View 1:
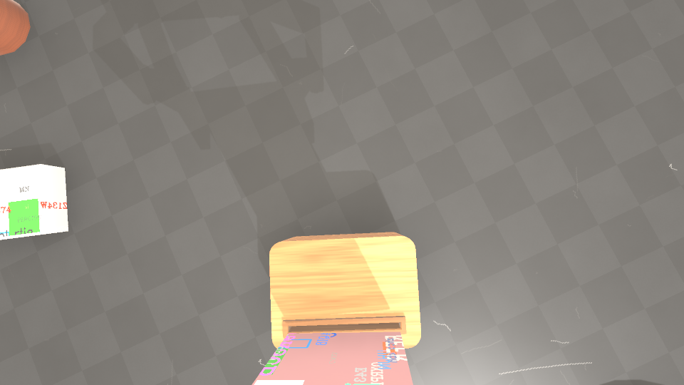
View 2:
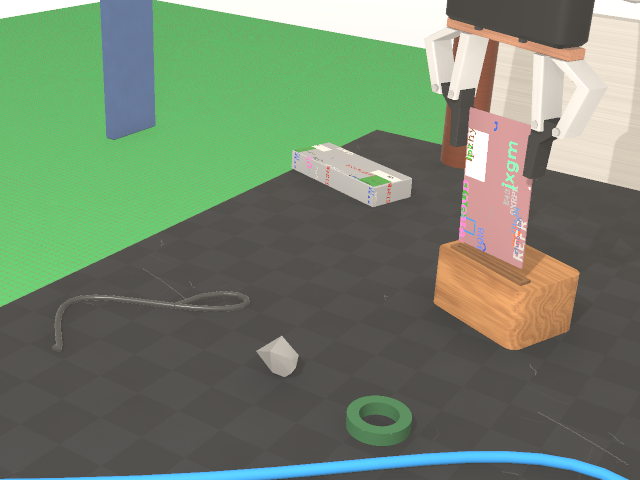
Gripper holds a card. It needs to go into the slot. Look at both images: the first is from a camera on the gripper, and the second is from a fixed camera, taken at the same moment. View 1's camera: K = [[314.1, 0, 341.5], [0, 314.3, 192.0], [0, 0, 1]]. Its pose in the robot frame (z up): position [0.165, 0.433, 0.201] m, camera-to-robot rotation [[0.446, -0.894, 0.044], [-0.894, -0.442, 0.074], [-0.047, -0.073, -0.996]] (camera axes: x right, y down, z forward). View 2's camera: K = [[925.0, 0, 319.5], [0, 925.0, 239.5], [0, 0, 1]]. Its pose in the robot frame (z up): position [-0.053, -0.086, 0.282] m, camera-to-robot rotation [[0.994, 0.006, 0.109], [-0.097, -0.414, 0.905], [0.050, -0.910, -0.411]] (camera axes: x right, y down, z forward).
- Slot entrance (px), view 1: (343, 327)
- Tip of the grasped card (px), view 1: (343, 333)
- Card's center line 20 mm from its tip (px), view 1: (339, 351)
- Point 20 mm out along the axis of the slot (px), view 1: (342, 344)
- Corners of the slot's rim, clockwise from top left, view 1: (287, 326), (400, 322), (400, 328), (288, 332)
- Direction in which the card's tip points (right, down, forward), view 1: [0.10, 0.07, 0.99]
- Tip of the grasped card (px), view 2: (489, 254)
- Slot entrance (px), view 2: (489, 261)
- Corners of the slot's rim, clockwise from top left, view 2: (456, 245), (460, 244), (524, 279), (520, 280)
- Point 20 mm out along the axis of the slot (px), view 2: (493, 232)
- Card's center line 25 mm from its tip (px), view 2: (493, 215)
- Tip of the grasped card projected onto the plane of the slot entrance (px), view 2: (488, 262)
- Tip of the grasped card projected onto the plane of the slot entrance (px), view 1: (343, 329)

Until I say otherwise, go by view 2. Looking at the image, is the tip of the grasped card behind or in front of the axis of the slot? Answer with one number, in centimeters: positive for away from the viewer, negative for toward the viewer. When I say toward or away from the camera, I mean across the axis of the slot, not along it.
-0.06

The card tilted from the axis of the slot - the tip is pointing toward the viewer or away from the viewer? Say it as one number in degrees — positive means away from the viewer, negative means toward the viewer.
-2

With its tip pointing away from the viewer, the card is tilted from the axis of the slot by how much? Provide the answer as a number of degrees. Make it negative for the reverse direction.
-2

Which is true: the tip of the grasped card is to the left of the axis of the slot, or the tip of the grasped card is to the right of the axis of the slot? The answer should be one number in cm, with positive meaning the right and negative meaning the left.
-0.06

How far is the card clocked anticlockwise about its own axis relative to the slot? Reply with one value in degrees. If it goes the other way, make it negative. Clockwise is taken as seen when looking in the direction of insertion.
0

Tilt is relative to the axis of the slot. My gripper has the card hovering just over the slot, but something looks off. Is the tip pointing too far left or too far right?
Too far right.

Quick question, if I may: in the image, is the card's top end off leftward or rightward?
It is off 2° leftward.
